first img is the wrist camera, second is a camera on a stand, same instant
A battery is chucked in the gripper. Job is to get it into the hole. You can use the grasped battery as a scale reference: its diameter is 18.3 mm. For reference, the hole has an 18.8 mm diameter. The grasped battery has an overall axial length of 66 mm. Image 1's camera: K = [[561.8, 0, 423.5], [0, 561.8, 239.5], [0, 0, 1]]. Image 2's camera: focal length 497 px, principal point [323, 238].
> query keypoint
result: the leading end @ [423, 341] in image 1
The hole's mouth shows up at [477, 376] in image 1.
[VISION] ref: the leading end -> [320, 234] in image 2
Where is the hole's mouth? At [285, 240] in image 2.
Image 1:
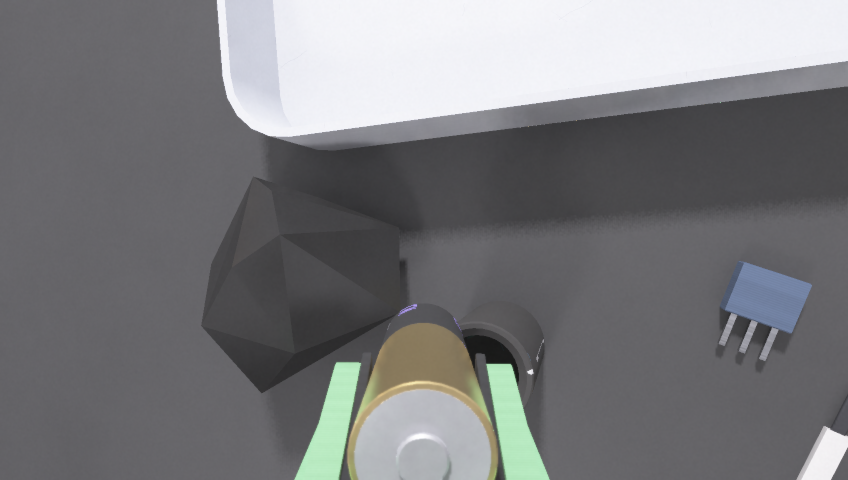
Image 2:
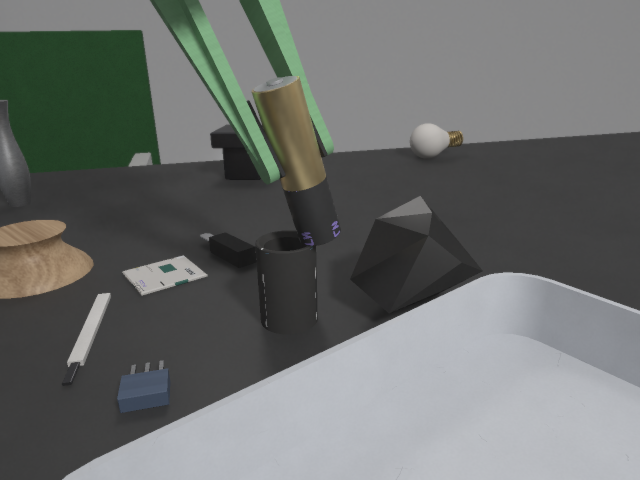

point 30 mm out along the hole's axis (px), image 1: [448, 418]
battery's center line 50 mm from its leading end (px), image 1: [423, 414]
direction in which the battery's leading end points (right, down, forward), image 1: [0.00, -0.03, 1.00]
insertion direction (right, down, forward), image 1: [0.27, -0.02, 0.96]
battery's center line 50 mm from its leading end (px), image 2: [286, 122]
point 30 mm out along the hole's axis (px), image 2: [282, 171]
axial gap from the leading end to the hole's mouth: 2 mm
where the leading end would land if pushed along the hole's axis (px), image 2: [320, 239]
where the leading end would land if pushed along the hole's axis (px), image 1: [426, 339]
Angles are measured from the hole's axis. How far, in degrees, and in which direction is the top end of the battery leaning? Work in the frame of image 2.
13.7° to the left
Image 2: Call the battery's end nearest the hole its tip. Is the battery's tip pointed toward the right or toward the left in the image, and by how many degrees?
Toward the right, 13.7°
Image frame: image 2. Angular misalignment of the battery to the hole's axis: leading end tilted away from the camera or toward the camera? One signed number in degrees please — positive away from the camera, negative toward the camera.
7.7
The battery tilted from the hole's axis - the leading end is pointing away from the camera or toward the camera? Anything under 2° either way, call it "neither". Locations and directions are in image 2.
away
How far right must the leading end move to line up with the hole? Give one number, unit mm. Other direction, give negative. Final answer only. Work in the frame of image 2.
-15
